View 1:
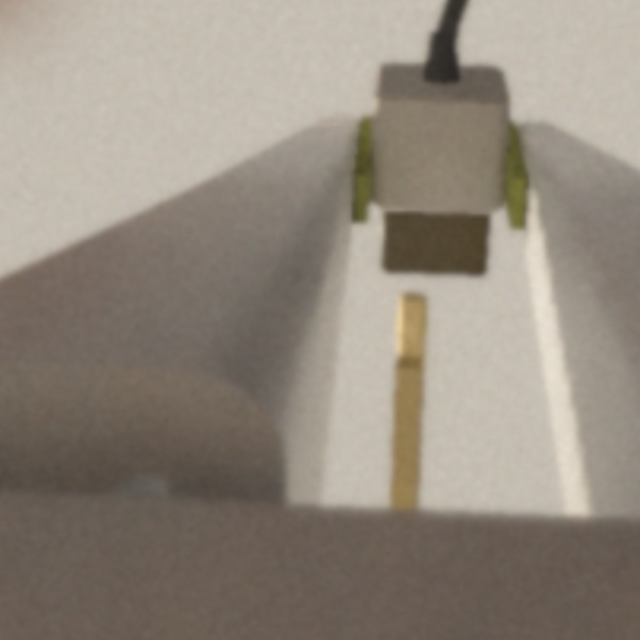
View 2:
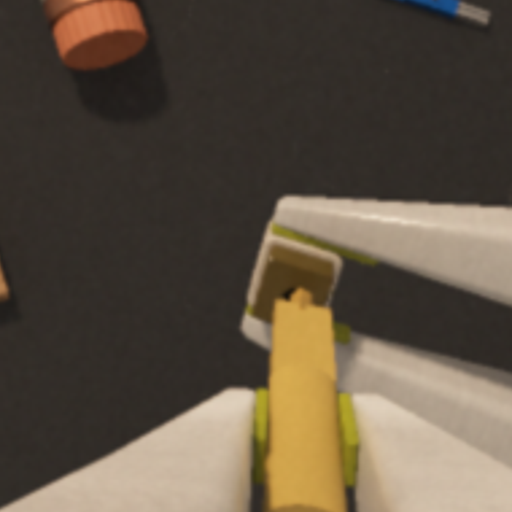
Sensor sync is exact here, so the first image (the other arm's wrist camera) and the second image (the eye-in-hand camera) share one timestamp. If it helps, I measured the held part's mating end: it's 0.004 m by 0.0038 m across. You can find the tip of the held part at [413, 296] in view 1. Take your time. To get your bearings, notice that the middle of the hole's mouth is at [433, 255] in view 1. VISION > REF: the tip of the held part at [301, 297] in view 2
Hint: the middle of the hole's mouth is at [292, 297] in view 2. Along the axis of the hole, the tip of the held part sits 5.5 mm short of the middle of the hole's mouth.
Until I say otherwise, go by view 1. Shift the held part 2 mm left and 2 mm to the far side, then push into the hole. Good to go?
Not yet. That move goes the wrong way. Tilt the held part's tail end 3° to the far side, pivoting on its tip. Twist it 6° clockwise, as seen from its tail end. Move the held part 2 mm right and 2 mm to the far side. Then guide it straight in.
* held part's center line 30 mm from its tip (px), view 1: [405, 491]
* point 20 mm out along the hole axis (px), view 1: [427, 385]
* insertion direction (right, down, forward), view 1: [0.02, -0.94, -0.34]
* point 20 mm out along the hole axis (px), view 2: [287, 332]
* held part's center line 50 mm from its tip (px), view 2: [303, 406]
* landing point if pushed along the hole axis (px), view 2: [302, 288]
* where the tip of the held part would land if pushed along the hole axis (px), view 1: [414, 258]

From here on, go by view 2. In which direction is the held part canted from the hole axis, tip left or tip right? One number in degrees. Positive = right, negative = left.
-3

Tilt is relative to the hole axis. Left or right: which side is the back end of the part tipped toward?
Right
